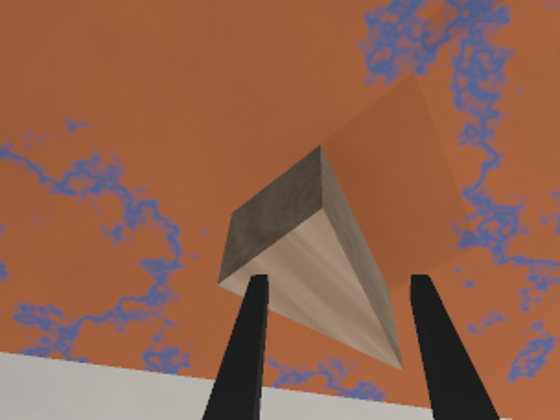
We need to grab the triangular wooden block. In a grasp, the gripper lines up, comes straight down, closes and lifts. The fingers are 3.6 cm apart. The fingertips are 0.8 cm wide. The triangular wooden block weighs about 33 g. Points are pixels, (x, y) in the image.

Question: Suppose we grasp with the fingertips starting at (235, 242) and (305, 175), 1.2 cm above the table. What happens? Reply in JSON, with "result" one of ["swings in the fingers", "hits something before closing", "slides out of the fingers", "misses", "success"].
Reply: {"result": "hits something before closing"}
